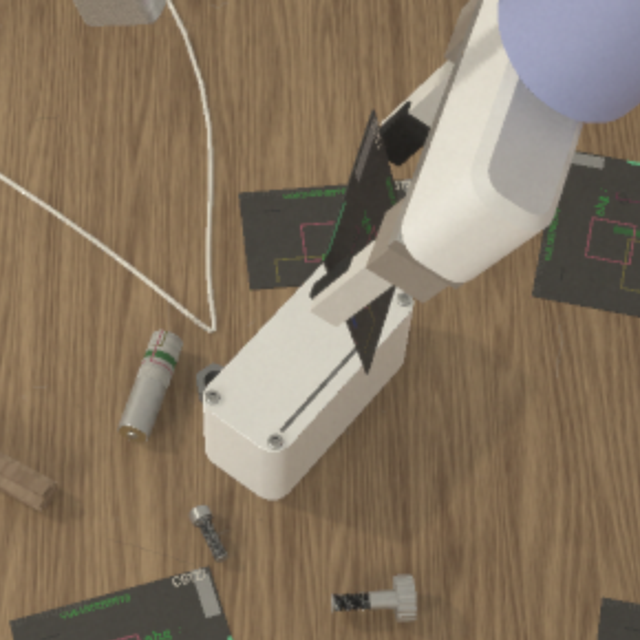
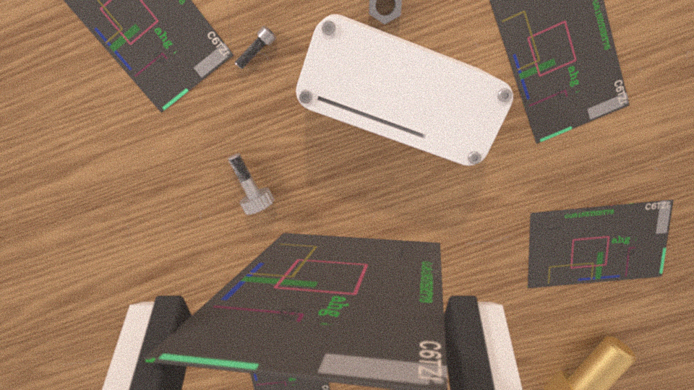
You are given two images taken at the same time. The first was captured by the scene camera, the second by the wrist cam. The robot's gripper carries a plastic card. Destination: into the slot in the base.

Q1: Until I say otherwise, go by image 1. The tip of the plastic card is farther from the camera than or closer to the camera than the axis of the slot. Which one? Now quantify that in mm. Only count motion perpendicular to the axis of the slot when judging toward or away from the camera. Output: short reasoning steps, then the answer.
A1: Image 1: tip at x=388, y=307, slot at x=322, y=385
Image 2: tip at x=359, y=238, slot at x=372, y=117
Let g be the gap along the axis, d the offset away from image 1's camera, and s the offset to the right in image 1
s ≈ 21.5 mm
In image 1 it looks 29.8 mm out along the axis: 0.51 g + 0.86 d - 0.03 s = 29.8
In image 2 it looks -12.7 mm across the axis (right is positive): 1.0 d - 0.02 s = -12.7
Solving: g = 80.4 mm, d = -12.3 mm
Final answer: 12.3 mm closer

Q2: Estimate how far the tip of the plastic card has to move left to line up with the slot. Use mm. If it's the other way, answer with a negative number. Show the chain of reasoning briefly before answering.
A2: Tip at x=388, y=307, slot at x=322, y=385
Gap along the axis ≈ 81.2 mm
Pushed straight in, it lands at x=372, y=417
Its miss has a component of 52.8 px right
Scale that way ≈ 2.45 px/mm
Offset = 52.8 / 2.45 = 21.6 mm
Final answer: 21.6

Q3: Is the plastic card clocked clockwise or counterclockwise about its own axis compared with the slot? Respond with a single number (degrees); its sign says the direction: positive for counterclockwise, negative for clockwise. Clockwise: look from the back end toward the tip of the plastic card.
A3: 20

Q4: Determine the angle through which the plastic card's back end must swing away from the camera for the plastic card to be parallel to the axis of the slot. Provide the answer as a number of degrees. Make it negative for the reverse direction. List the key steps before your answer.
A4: Tip at x=388, y=307
50 mm back along its center line: x=366, y=239
If it were straight, that would be at x=400, y=224
The difference has a component of 15.9 px closer to the camera
At about 2.49 px/mm, that's 15.9 / 2.49 = 6.4 mm
Its back end leans asin(6.4 / 50) = 7° that way, so its tip points farther from the camera
Final answer: 7

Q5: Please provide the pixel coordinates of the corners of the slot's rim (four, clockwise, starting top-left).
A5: x=361, y=339, x=365, y=342, x=283, y=432, x=279, y=429

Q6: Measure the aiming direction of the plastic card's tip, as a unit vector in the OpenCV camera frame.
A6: [0.22, 0.32, 0.92]

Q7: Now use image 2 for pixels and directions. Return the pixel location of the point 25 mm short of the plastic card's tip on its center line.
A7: x=347, y=262

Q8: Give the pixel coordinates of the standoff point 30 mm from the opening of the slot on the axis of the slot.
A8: x=375, y=133

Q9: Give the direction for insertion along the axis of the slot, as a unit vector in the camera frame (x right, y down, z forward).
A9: [0.00, -0.37, 0.93]

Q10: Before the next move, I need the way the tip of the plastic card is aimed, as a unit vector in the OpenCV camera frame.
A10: [0.17, -0.19, 0.97]

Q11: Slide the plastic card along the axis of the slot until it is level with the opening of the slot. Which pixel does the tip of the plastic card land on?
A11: x=356, y=164
